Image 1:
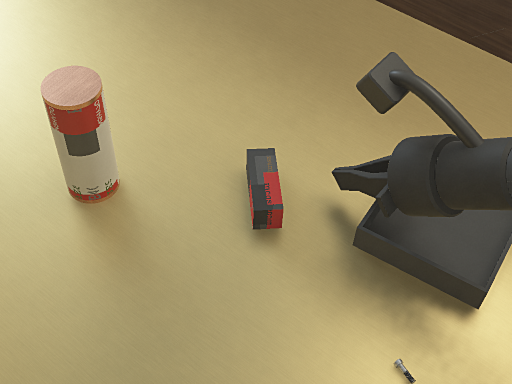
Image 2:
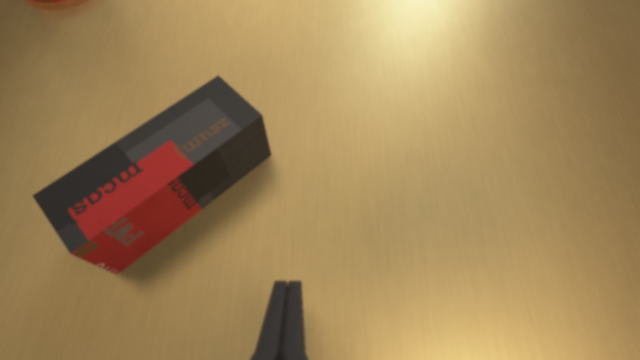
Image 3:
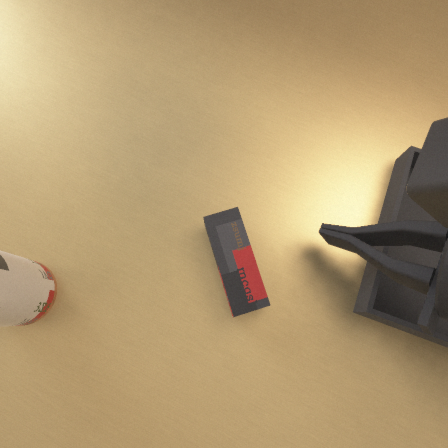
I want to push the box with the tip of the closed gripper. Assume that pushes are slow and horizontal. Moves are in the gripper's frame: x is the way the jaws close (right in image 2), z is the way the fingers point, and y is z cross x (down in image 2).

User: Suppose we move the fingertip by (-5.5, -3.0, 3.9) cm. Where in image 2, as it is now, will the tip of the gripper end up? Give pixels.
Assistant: (149, 174)

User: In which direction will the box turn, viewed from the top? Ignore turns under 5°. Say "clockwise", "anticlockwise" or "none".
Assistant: clockwise

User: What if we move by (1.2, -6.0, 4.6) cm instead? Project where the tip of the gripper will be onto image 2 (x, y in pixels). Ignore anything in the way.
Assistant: (326, 91)

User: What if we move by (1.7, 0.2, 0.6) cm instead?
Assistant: (343, 301)

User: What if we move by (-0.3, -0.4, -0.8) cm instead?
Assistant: (275, 319)

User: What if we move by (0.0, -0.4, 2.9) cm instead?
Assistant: (294, 245)
